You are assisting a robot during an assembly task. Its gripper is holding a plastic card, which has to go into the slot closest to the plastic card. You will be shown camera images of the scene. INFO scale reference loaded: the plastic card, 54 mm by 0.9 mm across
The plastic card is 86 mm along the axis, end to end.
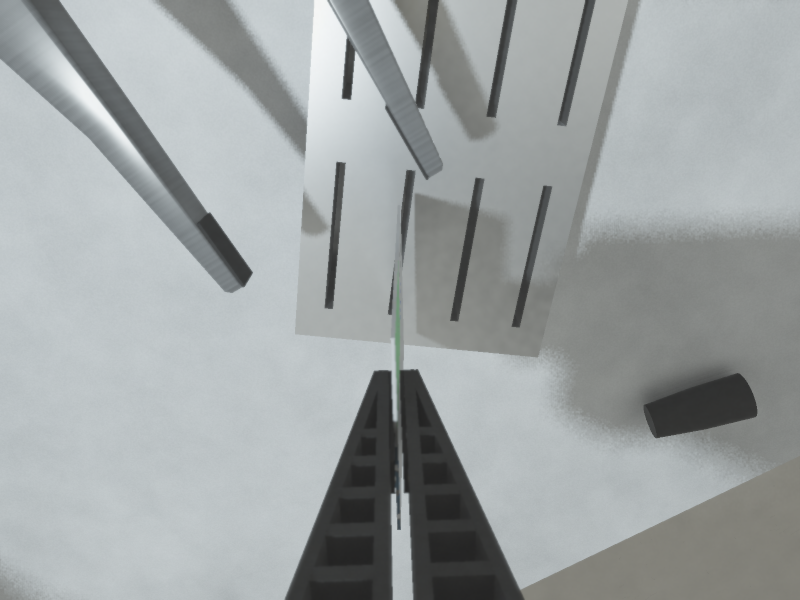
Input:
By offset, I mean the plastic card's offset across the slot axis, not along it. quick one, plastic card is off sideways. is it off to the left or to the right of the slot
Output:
to the left
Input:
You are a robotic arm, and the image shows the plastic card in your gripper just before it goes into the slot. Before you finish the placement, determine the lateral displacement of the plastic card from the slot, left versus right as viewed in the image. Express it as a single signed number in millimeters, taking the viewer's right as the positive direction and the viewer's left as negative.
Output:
-0.7 mm
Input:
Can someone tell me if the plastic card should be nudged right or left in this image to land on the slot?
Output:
It should be nudged right.
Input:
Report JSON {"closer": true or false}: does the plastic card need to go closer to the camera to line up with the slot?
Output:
{"closer": true}
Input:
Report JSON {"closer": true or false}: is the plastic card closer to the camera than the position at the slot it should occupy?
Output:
{"closer": false}
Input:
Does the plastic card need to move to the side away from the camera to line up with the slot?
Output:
No
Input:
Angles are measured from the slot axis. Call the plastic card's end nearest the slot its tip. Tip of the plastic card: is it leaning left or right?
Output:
Right.
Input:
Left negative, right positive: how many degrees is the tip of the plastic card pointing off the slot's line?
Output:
2°
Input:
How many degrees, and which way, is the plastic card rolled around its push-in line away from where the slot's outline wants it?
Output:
8° counterclockwise.
